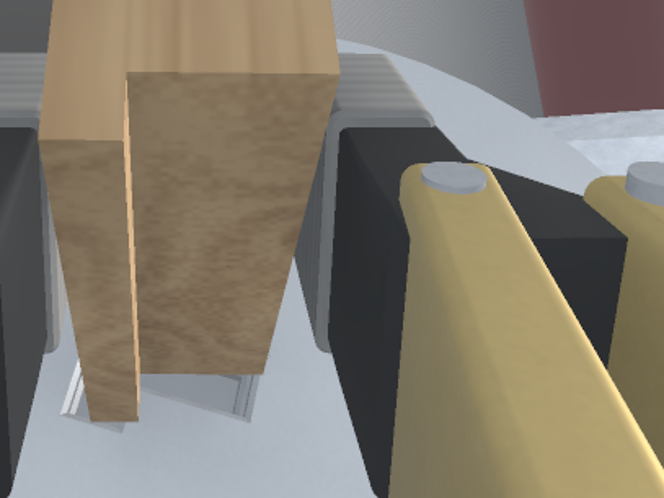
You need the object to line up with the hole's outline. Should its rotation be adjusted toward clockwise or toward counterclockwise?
It should be adjusted toward clockwise.
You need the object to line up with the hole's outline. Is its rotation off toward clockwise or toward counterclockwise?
It's off toward counterclockwise.
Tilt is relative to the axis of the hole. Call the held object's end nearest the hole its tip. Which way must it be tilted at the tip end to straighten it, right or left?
left
